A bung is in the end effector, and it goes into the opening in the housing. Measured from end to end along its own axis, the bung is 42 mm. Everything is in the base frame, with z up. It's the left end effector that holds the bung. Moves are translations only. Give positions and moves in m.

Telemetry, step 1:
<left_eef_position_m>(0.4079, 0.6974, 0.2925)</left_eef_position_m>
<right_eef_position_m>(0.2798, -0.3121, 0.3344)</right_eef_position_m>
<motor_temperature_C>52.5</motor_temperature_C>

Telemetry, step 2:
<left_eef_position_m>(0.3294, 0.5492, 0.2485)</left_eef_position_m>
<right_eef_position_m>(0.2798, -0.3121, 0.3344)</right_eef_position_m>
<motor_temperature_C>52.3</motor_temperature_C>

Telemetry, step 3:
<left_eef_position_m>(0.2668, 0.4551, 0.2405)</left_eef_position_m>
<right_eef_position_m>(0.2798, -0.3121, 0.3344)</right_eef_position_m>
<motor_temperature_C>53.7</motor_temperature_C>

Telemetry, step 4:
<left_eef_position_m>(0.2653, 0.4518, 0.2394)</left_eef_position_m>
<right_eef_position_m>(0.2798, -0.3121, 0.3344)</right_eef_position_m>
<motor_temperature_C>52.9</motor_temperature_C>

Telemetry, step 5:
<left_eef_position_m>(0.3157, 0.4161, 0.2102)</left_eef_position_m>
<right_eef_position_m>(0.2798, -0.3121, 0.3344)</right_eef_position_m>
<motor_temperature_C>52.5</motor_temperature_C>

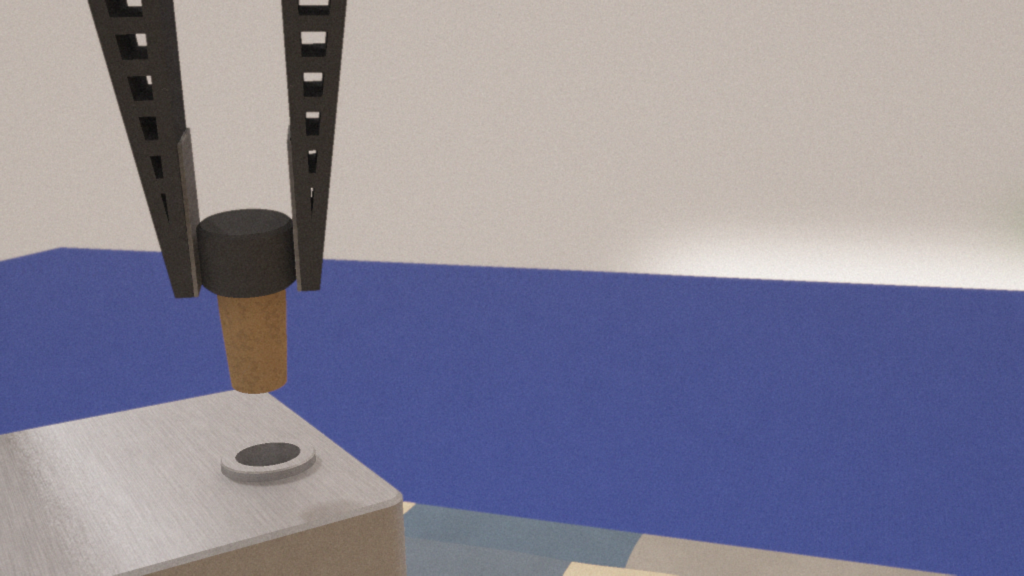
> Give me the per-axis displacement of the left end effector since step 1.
(-0.0922, -0.2813, -0.0823)
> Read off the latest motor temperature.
52.5 C
